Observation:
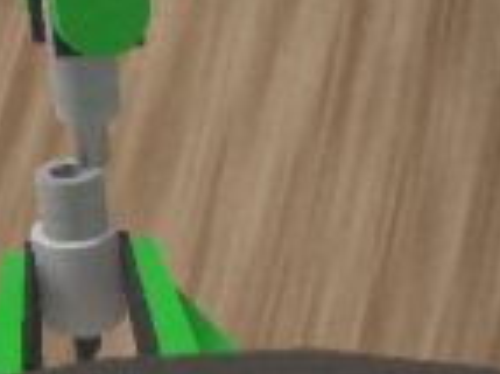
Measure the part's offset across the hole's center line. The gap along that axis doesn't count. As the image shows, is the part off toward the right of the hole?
Yes

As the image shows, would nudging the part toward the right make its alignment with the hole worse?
Yes

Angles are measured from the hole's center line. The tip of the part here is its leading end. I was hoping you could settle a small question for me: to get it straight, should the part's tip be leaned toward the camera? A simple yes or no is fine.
Yes
